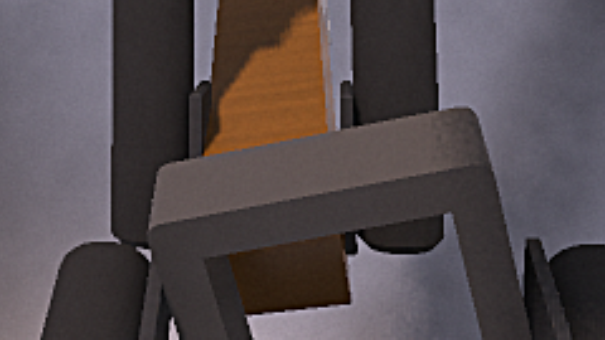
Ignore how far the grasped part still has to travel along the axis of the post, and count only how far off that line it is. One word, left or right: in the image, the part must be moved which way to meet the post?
left
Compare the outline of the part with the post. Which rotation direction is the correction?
Clockwise
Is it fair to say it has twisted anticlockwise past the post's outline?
Yes
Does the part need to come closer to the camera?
No.
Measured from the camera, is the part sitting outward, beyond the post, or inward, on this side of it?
Inward
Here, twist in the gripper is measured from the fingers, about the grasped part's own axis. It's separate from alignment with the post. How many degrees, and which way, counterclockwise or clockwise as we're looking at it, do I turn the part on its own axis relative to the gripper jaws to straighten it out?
13 degrees clockwise
